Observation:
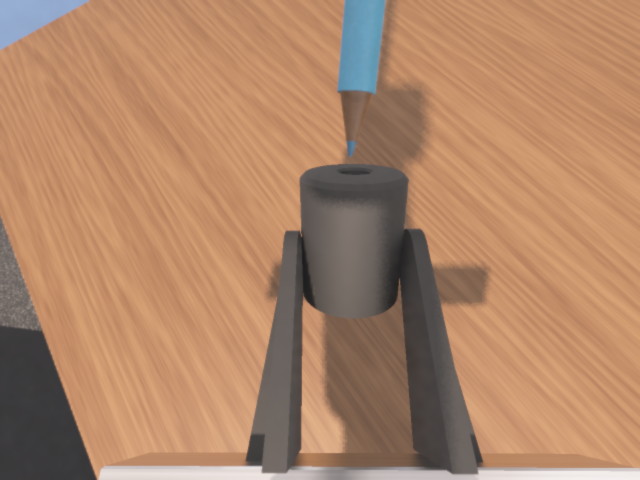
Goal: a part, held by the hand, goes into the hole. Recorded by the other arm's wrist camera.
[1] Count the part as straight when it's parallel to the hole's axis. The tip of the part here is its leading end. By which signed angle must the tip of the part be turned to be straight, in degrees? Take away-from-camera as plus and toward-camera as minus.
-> +7°
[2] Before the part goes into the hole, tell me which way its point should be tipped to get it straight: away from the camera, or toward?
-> Away
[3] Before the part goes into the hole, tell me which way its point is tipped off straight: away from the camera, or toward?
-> Toward
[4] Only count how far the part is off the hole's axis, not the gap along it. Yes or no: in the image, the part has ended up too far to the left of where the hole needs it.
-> Yes
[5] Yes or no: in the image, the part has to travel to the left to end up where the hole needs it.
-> No
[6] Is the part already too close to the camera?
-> Yes
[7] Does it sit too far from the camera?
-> No.
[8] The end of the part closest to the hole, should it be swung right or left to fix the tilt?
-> It should be swung right.
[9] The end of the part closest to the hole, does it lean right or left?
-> It leans left.
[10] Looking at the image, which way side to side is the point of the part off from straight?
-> Left
